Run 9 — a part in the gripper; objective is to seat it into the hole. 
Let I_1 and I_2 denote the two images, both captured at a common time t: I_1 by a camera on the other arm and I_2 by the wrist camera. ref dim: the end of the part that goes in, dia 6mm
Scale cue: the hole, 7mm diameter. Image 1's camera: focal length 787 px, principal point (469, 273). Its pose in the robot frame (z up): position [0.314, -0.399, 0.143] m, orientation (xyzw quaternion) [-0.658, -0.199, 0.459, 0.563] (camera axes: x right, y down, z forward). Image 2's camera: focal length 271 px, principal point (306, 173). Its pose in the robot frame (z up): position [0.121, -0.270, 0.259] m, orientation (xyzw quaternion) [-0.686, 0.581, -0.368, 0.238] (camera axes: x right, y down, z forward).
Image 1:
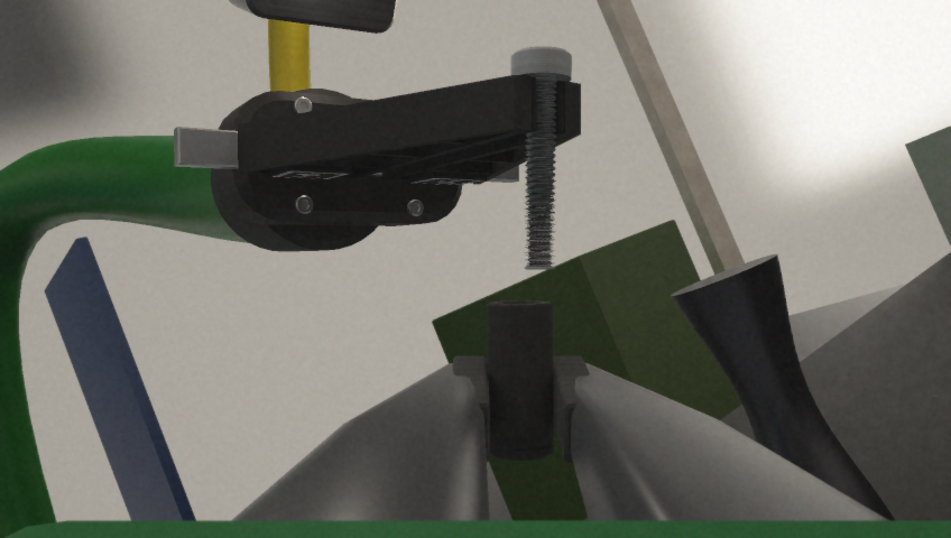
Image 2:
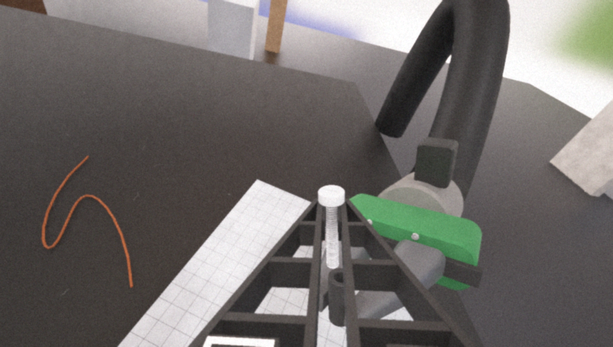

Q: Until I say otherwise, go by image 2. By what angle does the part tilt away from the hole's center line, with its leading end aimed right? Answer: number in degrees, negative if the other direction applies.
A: +1
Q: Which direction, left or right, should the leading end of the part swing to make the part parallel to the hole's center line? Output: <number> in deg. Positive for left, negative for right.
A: +1
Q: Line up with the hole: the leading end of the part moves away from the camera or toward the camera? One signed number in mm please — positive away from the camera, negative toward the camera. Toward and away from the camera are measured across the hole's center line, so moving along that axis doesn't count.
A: -1.0
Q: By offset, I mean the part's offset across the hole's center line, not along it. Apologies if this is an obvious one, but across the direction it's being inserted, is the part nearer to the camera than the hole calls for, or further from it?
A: further
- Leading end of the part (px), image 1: (539, 269)
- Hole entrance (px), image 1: (519, 302)
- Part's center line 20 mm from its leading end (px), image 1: (540, 163)
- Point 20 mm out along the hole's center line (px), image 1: (519, 195)
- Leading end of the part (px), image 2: (332, 264)
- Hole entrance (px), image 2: (340, 276)
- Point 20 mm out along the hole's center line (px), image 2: (341, 243)
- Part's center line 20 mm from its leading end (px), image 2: (332, 230)
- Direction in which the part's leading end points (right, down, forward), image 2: [0.05, 0.92, 0.39]
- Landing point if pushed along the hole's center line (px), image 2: (332, 274)
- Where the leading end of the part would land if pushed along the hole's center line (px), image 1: (539, 302)
